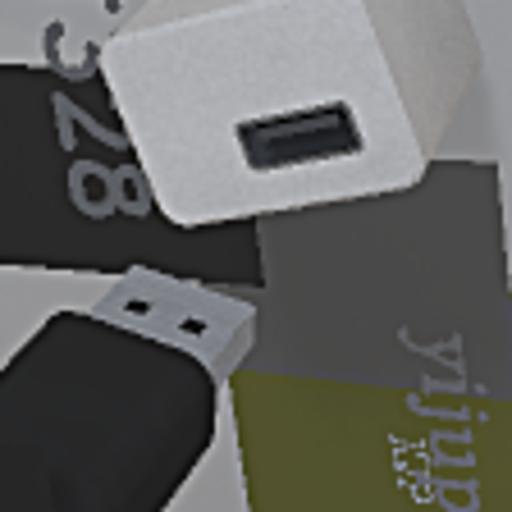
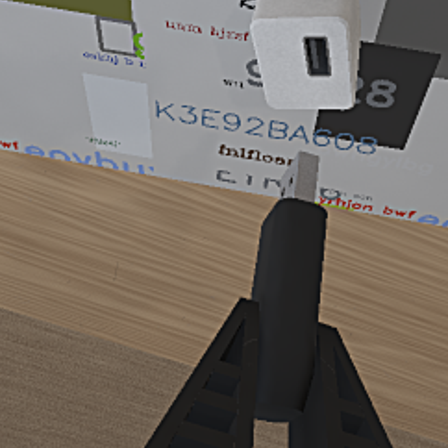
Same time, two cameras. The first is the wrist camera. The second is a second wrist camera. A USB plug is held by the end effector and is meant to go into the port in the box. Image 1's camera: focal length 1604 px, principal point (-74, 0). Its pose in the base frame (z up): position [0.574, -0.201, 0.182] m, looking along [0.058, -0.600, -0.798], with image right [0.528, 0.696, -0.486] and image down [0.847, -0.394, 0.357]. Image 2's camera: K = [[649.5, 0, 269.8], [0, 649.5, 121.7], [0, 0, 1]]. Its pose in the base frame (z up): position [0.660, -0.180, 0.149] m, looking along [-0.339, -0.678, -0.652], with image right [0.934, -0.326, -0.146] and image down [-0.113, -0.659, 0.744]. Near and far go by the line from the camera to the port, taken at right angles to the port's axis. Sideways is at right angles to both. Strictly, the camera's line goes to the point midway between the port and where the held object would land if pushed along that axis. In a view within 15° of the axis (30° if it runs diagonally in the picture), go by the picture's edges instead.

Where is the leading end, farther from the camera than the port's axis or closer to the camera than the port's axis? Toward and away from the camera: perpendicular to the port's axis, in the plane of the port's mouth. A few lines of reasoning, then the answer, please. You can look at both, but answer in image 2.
Image 2: leading end at (300, 166), port at (317, 56)
Image 1: leading end at (192, 303), port at (298, 137)
Let g be the gap along the axis, d the offset away from image 2's camera, and s the offset to the right in image 2
s ≈ -0.3 mm
In image 2 it looks 23.3 mm out along the axis: 0.68 g + 0.73 d = 23.3
In image 1 it looks 0.8 mm across the axis (right is positive): -0.77 d + 0.64 s = 0.8
Solving: g = 35.6 mm, d = -1.3 mm
Final answer: closer
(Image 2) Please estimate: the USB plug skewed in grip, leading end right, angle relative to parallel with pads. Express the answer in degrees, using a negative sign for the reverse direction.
-5
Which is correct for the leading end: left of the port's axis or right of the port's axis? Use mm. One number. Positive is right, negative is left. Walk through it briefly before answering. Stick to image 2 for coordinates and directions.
Leading end at (300, 166), port at (317, 56)
Gap along the axis ≈ 35.7 mm
Pushed straight in, it lands at (316, 52)
Its miss has a component of 1.2 px left
Scale that way ≈ 4.04 px/mm
Offset = 1.2 / 4.04 = 0.3 mm
Final answer: -0.3
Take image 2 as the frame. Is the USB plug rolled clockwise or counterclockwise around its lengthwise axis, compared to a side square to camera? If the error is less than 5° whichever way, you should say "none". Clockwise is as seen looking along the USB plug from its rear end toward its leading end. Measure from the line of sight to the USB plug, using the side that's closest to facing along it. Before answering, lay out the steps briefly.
Across its leading end, its midline runs from (290, 163) to (310, 169)
Square to the camera, that would run from (289, 165) to (310, 167)
So it's rolled about 15° clockwise
Final answer: clockwise
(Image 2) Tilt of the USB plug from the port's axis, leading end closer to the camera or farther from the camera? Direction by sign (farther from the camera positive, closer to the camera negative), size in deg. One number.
-5
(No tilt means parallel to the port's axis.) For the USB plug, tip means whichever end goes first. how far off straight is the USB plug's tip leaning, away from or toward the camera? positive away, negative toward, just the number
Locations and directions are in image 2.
-5°
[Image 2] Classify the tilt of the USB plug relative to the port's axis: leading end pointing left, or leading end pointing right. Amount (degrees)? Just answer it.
left, 1°
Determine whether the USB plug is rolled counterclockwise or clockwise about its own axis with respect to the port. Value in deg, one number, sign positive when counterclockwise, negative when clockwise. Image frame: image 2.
-26
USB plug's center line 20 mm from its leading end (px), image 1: (85, 432)
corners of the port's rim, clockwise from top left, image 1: (238, 127), (343, 106), (359, 147), (254, 167)
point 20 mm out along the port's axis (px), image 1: (236, 224)
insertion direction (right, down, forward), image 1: [0.49, -0.36, 0.80]
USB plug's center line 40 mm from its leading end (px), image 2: (276, 358)
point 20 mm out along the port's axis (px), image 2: (308, 116)
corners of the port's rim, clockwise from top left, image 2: (305, 38), (325, 37), (329, 74), (310, 74)
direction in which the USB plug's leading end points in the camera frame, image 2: [0.13, -0.80, 0.58]
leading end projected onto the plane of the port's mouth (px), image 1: (309, 134)
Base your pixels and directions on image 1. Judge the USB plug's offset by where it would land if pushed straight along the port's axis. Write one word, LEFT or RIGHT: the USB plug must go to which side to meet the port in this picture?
LEFT
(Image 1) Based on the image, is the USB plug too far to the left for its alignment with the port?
No
